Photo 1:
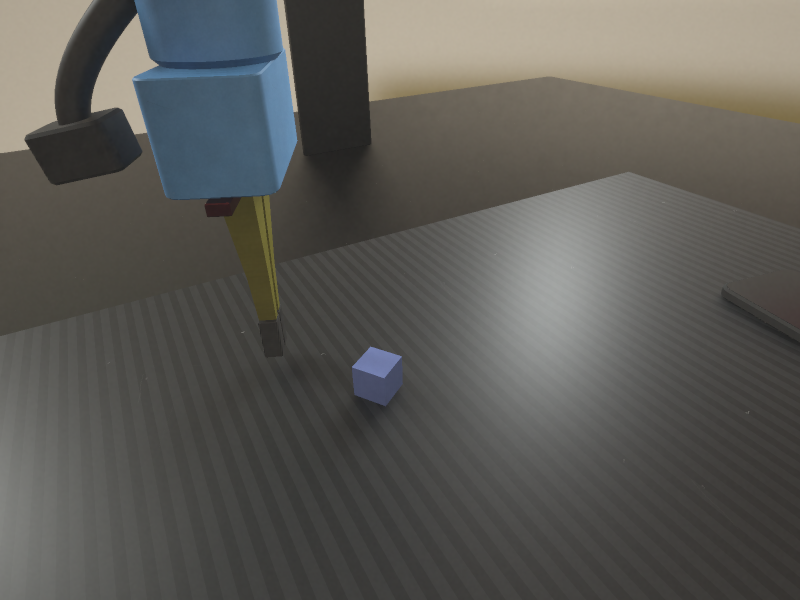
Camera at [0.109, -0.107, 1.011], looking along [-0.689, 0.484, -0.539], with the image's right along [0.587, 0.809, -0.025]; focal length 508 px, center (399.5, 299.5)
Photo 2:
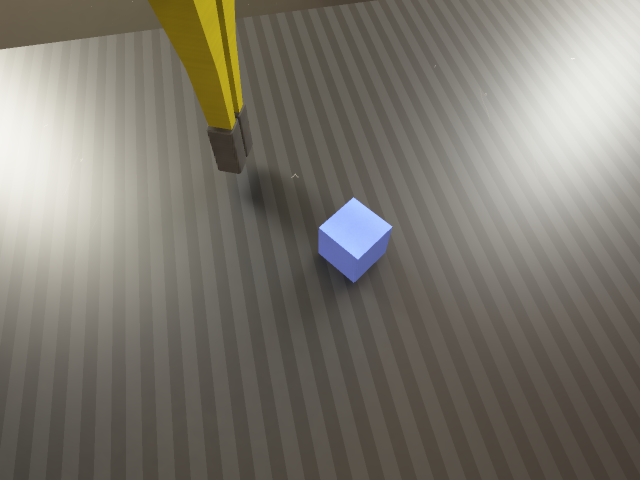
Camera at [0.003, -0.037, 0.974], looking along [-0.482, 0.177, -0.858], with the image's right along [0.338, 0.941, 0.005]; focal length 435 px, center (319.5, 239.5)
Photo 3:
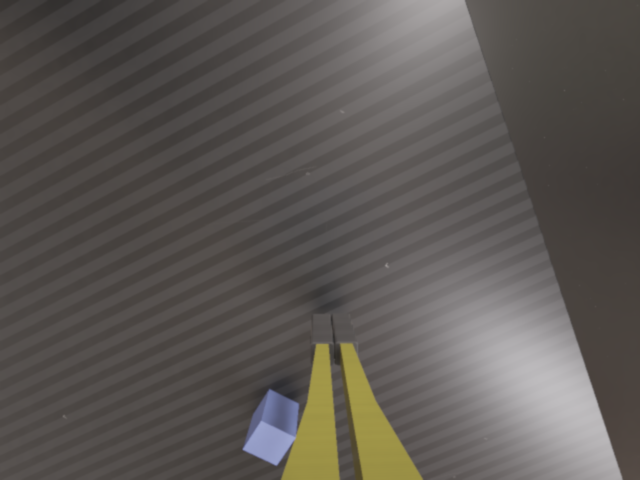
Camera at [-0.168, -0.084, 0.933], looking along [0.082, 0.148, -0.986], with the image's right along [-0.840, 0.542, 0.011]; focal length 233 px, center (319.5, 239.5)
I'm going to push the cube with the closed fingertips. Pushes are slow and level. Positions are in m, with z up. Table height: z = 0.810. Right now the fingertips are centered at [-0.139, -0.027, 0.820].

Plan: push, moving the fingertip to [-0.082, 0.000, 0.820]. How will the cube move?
It slides, and turns counterclockwise by about 30° (seen from above).

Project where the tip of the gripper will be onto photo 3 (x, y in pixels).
[272, 411]

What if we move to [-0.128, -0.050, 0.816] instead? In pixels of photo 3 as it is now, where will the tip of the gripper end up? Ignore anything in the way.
[290, 295]
